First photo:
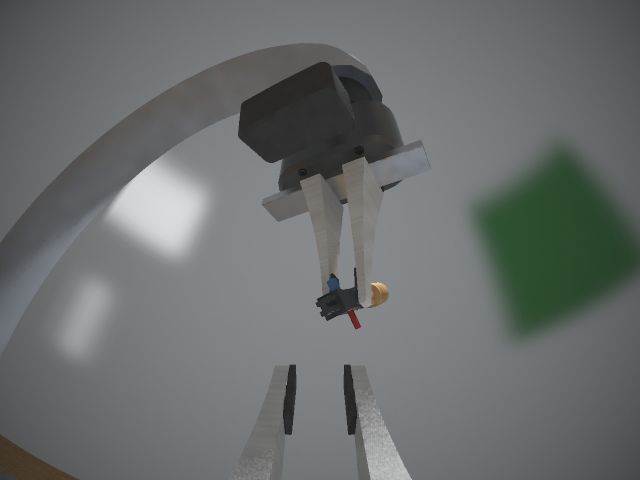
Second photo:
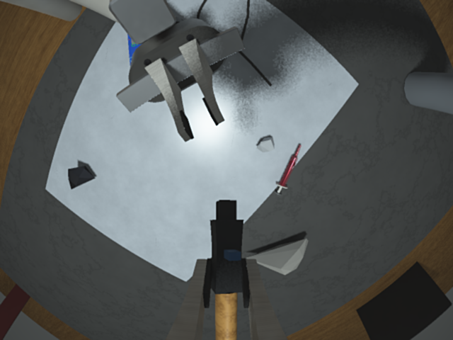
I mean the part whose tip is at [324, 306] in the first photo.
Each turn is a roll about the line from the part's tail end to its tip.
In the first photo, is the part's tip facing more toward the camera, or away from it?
toward

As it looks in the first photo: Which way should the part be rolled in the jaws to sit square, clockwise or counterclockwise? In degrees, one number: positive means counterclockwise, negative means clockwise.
-14

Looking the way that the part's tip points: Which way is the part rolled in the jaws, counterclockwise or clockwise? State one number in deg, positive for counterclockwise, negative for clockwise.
-14
